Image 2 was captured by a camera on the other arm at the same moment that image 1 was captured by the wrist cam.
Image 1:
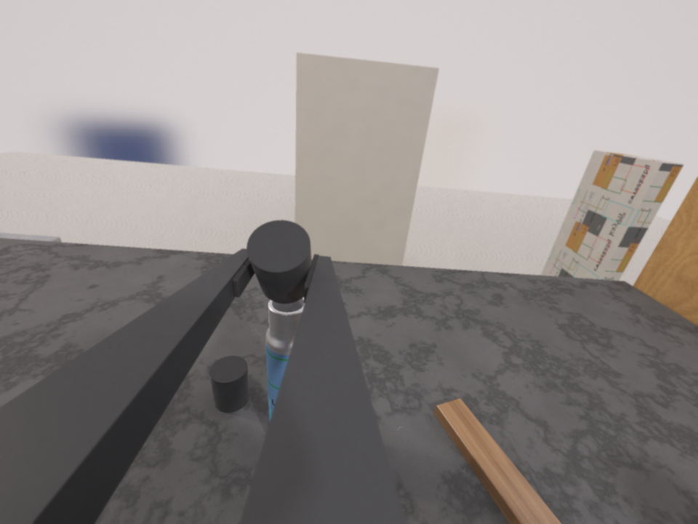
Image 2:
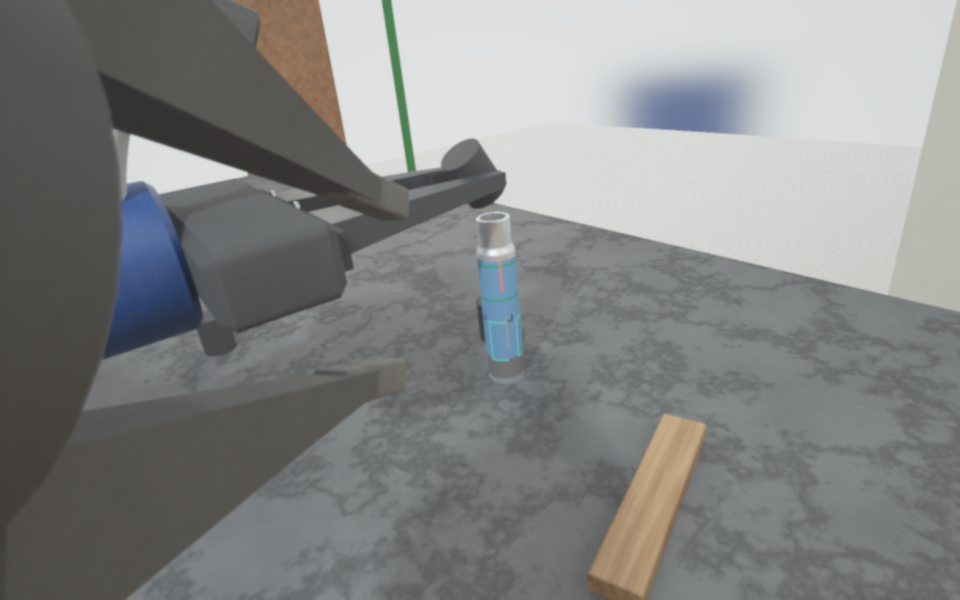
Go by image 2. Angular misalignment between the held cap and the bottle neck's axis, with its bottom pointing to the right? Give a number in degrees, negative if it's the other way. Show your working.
Bottom at (487, 193)
30 mm back along its center line: (460, 154)
If it were straight, that would be at (482, 140)
The difference has a component of 23.1 px to the left
At about 1.8 px/mm, that's 23.1 / 1.8 = 12.8 mm
Its back end leans asin(12.8 / 30) = 25° that way, so its bottom points to the right
So: 25

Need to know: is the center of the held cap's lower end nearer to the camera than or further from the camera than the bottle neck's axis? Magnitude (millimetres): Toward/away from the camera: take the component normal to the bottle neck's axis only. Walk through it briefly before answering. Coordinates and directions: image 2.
Image 2: bottom at (487, 193), bottle neck at (492, 216)
Image 1: bottom at (286, 280), bottle neck at (288, 302)
Let g be the gap along the axis, d the offset away from image 2's camera, and s the offset to the right in image 2
s ≈ -2.0 mm
In image 2 it looks 13.9 mm out along the axis: 0.96 g + 0.29 d = 13.9
In image 1 it looks -0.7 mm across the axis (right is positive): -0.68 d + 0.73 s = -0.7
Solving: g = 14.8 mm, d = -1.1 mm
So: nearer, 1.1 mm

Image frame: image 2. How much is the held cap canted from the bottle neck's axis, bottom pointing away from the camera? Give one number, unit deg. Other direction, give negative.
21

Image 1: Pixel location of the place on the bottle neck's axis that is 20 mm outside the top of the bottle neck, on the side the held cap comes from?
(288, 268)

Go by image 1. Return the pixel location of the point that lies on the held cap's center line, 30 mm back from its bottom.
(279, 245)

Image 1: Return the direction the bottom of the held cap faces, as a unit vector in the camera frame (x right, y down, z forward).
[-0.07, 0.51, 0.86]

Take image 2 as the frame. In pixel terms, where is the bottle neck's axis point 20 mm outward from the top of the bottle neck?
(489, 183)

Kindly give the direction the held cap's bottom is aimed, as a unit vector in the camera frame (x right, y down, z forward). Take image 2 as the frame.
[0.50, 0.59, 0.64]

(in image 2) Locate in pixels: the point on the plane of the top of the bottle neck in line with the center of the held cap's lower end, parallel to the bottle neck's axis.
(489, 217)

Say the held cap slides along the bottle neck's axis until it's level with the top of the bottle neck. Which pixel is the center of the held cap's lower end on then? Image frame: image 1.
(286, 305)

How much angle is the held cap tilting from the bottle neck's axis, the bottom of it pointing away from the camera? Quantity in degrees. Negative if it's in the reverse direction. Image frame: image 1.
32

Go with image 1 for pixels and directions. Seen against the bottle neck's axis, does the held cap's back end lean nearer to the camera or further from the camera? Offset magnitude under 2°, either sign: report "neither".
nearer
